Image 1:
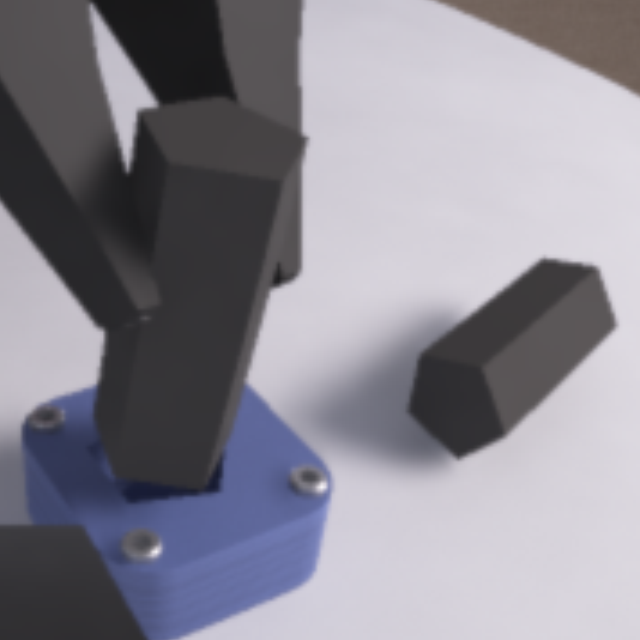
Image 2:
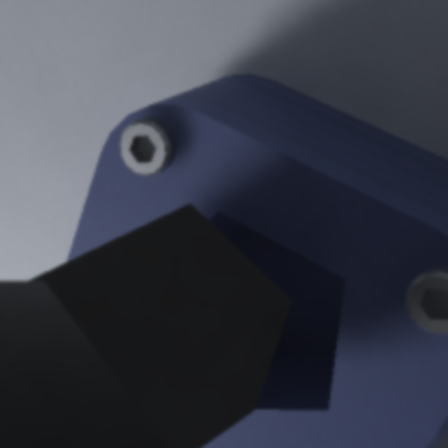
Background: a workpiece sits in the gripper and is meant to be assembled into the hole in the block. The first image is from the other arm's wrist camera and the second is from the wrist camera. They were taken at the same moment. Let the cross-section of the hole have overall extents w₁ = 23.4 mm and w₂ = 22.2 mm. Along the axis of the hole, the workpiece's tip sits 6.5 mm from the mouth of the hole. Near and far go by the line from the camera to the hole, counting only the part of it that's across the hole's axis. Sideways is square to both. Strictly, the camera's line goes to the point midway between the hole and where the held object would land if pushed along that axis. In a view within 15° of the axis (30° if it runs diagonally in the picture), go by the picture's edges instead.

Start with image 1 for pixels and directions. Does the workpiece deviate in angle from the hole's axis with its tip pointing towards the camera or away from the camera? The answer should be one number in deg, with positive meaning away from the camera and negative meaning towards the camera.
2
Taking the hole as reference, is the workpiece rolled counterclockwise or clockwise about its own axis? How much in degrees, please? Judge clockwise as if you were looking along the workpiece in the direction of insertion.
clockwise, 14°
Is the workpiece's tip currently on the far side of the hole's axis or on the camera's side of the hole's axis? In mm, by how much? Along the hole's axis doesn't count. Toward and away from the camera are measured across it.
camera's side, 3.9 mm
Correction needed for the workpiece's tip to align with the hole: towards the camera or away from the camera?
away
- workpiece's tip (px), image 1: (161, 440)
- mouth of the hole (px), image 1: (162, 455)
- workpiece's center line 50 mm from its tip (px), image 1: (221, 153)
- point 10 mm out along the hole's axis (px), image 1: (163, 406)
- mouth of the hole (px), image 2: (243, 323)
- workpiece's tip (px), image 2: (194, 311)
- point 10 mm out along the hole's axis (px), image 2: (197, 357)
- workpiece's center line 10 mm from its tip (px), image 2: (131, 348)
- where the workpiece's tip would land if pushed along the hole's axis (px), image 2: (225, 291)
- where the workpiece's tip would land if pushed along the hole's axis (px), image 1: (160, 471)
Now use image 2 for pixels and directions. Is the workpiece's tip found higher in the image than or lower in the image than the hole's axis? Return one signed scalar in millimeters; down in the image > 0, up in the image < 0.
-3.8
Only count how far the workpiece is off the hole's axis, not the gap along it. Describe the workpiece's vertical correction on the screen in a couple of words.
Move it down
